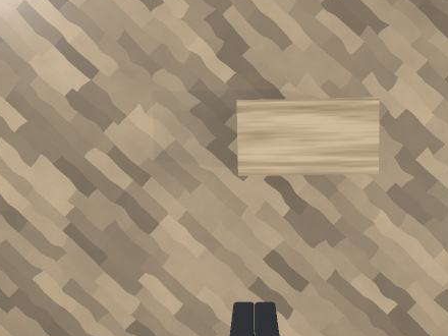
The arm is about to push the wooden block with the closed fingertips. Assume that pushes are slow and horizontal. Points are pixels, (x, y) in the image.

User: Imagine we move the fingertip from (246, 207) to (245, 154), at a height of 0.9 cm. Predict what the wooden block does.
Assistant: It slides, and turns clockwise by about 15° (seen from above).
